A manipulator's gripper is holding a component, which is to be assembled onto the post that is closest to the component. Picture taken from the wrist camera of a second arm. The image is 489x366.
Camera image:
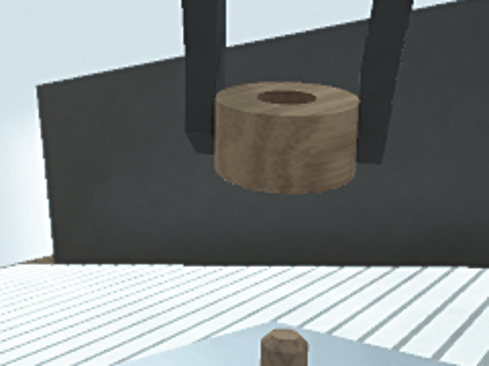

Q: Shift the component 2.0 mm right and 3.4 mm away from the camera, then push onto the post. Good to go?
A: No. That move goes the wrong way. Swing the component's rear end 8.9° away from the camera, pivoting on its leading end. Move the component 2.0 mm right and 3.4 mm toward the camera. Then push it straight on.
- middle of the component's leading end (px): (284, 169)
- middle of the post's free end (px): (285, 333)
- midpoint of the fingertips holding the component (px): (284, 148)
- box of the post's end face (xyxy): [270, 327, 299, 339]
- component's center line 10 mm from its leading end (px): (285, 125)
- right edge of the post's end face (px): (299, 335)
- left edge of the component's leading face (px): (215, 166)
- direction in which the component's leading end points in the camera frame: [0.01, 0.96, 0.27]
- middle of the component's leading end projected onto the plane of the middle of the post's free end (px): (276, 326)
